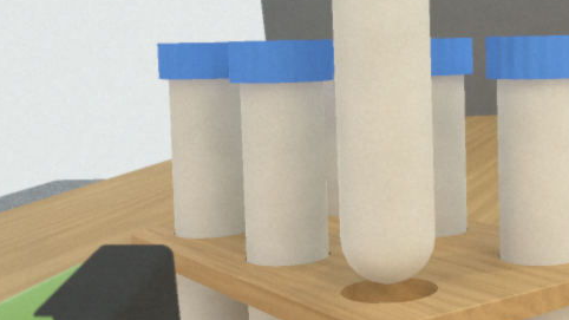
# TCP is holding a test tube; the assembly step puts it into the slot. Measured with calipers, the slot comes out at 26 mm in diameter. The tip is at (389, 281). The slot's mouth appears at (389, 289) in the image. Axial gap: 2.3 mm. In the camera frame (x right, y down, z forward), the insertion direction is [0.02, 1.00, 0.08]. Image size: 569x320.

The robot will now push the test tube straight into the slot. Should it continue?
Yes. It's lined up and straight, so guide it straight in.
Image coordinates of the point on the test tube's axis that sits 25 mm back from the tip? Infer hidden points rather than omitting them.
(386, 188)
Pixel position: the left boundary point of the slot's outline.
(340, 292)
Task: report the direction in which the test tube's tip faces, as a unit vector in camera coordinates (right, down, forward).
[0.02, 1.00, 0.07]
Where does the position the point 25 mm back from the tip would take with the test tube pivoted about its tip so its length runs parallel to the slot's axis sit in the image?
(387, 188)
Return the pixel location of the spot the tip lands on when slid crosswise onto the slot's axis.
(389, 281)
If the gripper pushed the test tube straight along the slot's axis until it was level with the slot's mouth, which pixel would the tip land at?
(389, 289)
